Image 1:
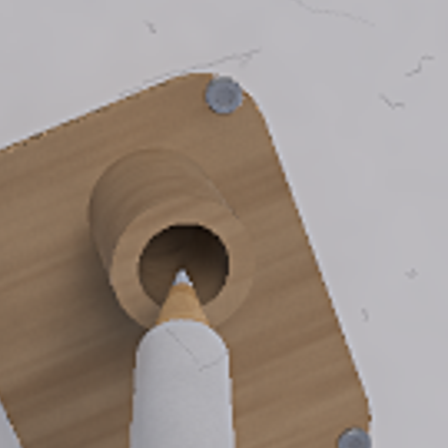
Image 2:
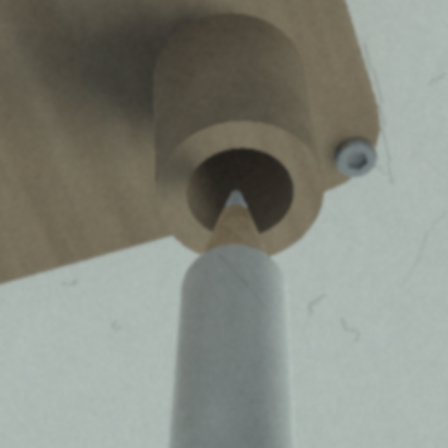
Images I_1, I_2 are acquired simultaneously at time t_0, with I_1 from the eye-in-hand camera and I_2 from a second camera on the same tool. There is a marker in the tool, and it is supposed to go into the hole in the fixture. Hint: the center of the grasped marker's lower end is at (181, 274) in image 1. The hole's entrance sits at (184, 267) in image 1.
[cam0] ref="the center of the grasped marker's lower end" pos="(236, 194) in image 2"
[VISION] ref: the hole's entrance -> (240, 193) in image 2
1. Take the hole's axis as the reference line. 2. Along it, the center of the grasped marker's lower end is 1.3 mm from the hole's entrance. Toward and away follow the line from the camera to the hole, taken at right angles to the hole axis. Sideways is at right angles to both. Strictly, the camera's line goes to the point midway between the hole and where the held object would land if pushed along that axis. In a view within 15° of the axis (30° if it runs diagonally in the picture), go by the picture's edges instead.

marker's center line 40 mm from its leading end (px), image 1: (182, 394)
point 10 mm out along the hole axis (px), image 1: (195, 289)
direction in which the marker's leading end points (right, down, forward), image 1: [0.01, -0.37, 0.93]
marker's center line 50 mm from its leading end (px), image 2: (233, 373)
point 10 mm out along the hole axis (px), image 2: (244, 234)
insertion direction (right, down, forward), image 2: [-0.05, -0.53, 0.85]
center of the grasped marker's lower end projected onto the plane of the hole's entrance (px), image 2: (235, 189)
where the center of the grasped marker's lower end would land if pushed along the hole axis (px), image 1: (180, 272)

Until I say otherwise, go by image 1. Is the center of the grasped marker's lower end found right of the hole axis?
no

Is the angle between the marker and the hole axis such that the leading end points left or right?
right

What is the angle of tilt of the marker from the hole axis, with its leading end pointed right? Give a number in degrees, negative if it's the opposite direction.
+11
